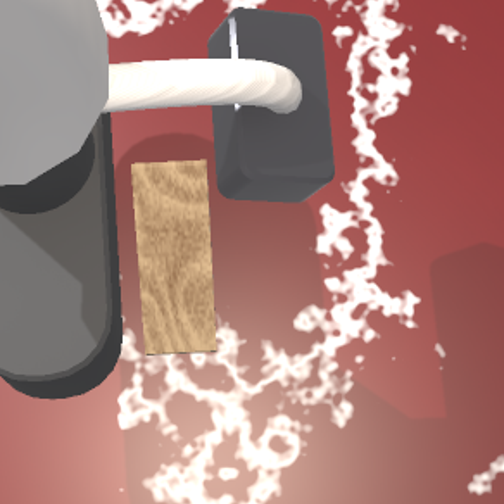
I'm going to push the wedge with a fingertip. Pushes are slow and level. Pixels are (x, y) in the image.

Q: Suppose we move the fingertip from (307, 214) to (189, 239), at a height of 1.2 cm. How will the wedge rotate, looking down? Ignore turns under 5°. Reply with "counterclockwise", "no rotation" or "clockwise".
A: no rotation

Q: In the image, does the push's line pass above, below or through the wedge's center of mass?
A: Through it

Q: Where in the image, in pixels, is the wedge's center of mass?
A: (174, 241)

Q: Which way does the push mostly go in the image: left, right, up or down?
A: left
